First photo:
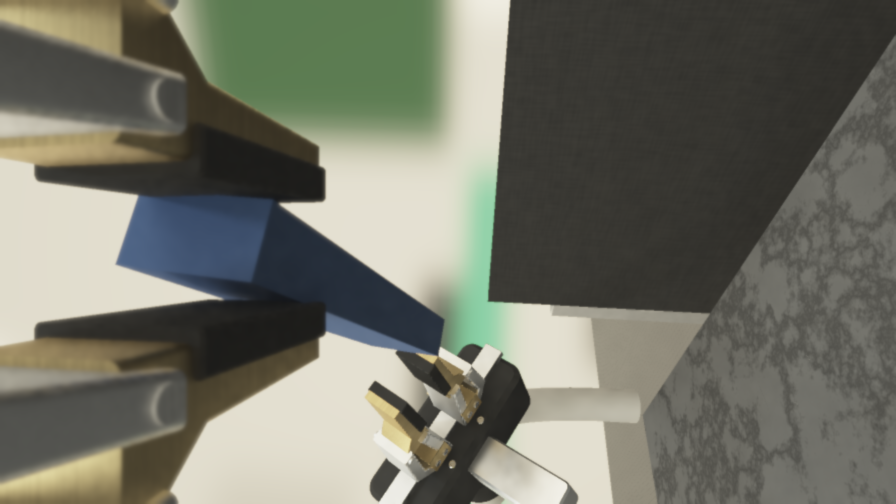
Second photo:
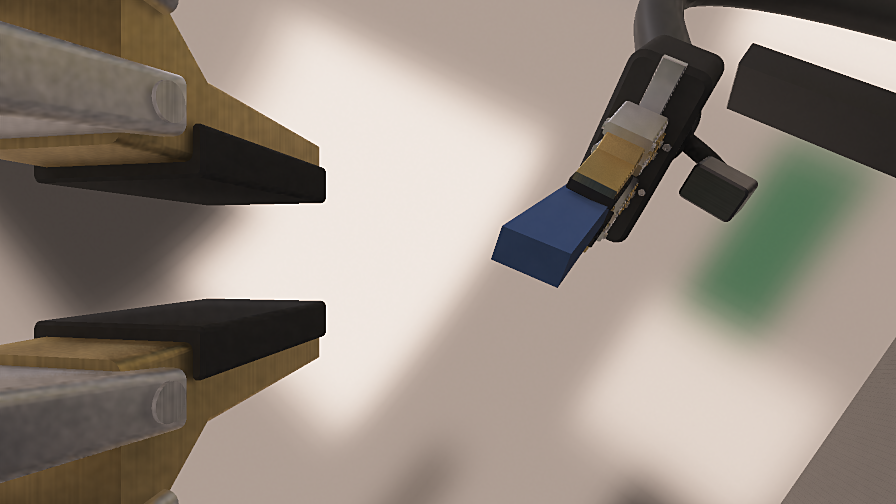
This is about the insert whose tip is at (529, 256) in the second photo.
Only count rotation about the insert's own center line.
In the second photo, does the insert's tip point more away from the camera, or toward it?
toward
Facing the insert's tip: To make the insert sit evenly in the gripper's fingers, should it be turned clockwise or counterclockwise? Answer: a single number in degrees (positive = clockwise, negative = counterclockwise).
6
